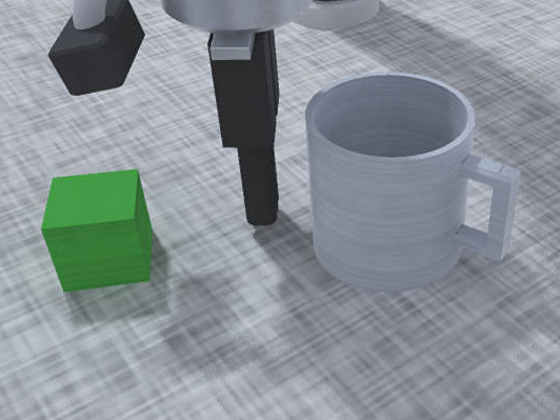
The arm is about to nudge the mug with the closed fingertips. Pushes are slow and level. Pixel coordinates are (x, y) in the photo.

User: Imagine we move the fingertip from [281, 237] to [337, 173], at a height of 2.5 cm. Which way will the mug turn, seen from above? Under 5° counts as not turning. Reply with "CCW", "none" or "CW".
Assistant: CW
